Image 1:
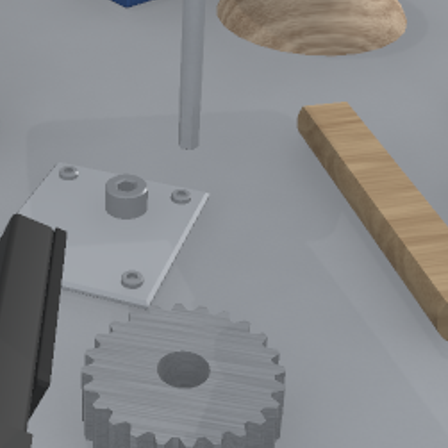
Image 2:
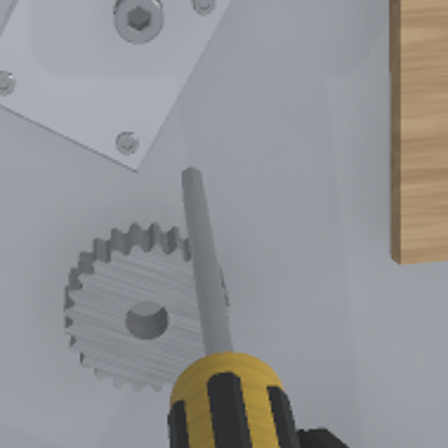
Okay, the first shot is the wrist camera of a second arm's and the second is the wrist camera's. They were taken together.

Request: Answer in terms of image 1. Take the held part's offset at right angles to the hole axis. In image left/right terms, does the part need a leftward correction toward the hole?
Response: Yes
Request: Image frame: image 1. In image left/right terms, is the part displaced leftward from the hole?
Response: No
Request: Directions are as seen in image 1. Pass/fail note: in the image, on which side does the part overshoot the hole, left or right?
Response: Right
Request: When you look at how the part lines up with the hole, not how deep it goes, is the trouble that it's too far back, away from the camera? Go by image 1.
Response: No
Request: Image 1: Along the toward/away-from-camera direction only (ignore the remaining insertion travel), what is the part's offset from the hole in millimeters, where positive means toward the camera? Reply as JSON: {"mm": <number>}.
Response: {"mm": 22}
